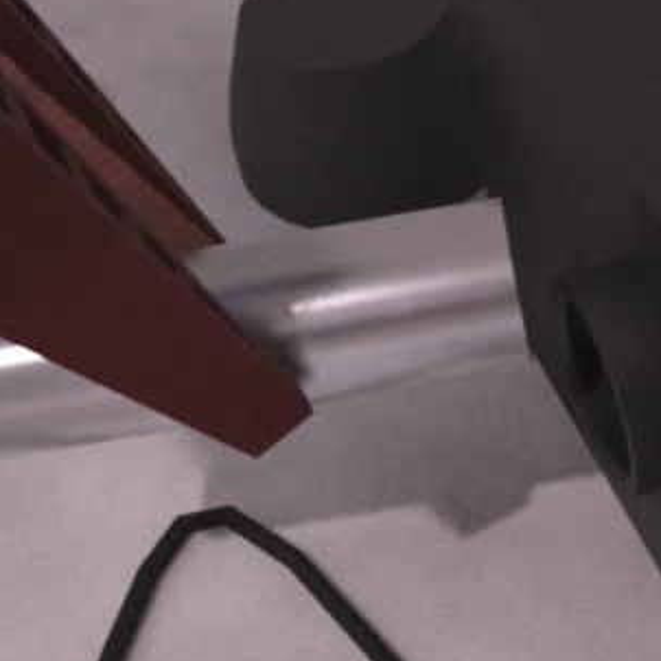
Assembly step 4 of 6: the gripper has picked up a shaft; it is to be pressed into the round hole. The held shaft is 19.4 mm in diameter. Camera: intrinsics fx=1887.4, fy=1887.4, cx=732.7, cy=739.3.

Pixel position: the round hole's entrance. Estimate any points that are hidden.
(591, 390)
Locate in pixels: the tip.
(517, 283)
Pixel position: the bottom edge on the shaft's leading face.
(533, 367)
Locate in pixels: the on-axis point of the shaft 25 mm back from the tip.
(303, 319)
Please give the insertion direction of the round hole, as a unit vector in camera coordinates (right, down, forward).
[0.91, -0.36, 0.21]
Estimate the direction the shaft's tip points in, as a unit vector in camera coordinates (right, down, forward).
[0.98, -0.18, 0.04]
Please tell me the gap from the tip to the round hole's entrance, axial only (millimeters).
4.4
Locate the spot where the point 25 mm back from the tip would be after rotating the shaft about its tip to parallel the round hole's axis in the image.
(310, 351)
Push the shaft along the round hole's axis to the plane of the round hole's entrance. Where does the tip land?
(553, 271)
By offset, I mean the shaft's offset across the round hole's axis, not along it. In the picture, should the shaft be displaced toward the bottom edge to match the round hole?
Yes
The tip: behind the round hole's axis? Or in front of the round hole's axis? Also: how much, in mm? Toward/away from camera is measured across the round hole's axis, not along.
1.3 mm in front
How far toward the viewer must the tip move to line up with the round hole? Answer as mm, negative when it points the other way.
-1.3
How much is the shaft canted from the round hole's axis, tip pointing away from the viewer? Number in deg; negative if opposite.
-12
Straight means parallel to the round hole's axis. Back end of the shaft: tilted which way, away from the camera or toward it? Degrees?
Away from the camera, 12°
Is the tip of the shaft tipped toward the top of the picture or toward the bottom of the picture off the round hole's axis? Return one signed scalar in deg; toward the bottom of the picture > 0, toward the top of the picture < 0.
9
